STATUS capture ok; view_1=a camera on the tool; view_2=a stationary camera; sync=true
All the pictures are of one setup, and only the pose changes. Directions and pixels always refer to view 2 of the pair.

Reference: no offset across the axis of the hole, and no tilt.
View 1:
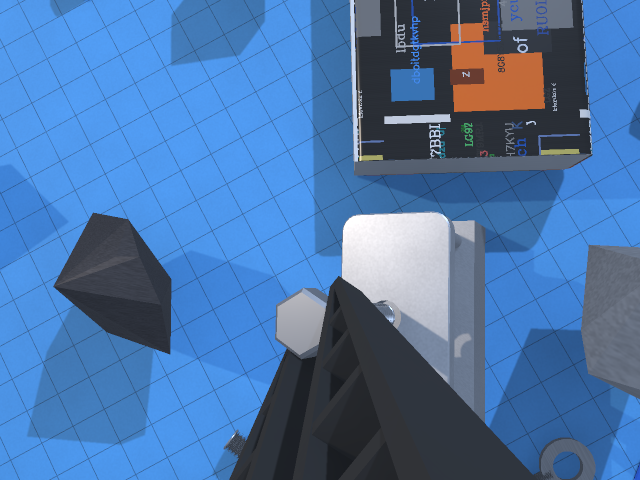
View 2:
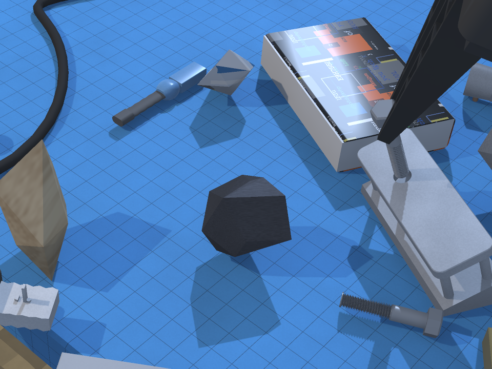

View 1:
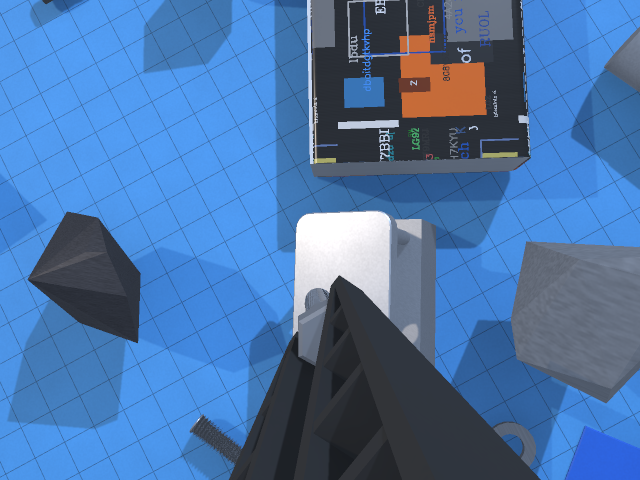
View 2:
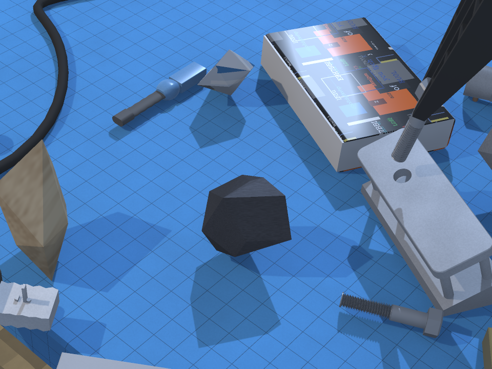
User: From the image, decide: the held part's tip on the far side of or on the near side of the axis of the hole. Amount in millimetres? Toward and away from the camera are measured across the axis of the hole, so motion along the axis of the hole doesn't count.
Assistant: far side, 2.2 mm

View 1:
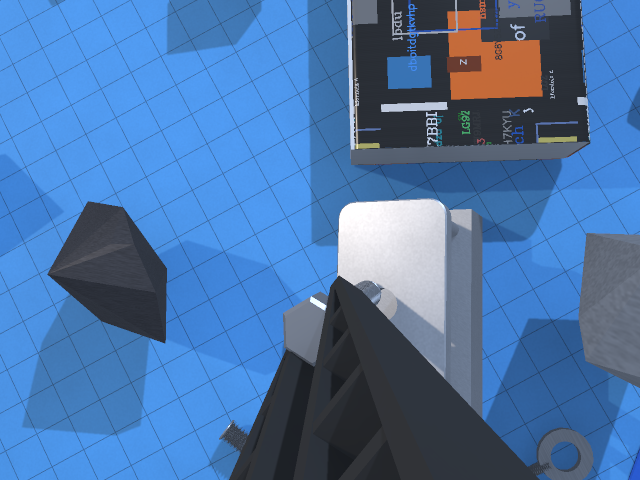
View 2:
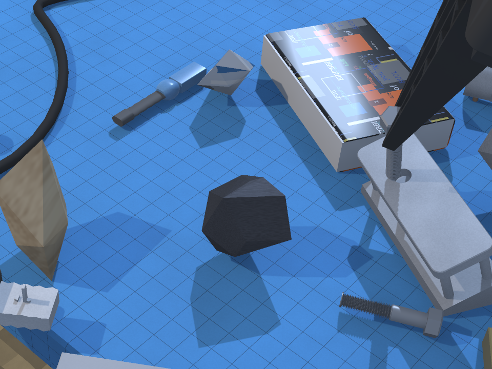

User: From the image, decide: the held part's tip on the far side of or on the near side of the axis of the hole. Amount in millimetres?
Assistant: far side, 1.8 mm

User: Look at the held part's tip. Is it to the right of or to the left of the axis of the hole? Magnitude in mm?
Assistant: left, 4.2 mm

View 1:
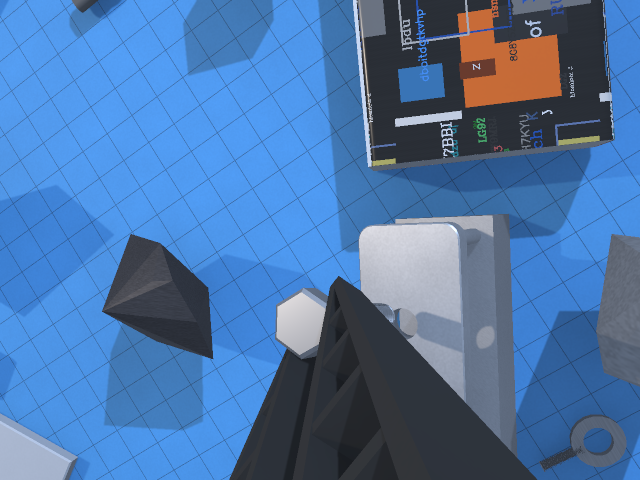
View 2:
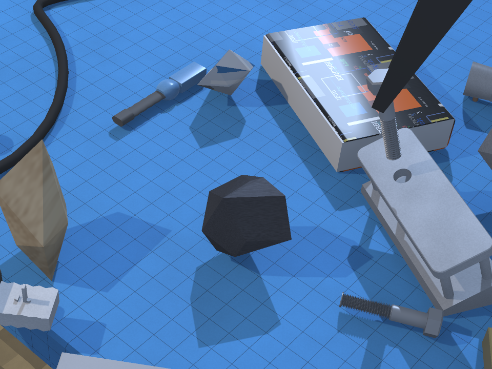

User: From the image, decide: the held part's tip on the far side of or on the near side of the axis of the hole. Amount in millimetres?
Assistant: far side, 3.9 mm

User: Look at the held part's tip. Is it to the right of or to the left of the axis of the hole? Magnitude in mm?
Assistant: left, 1.6 mm
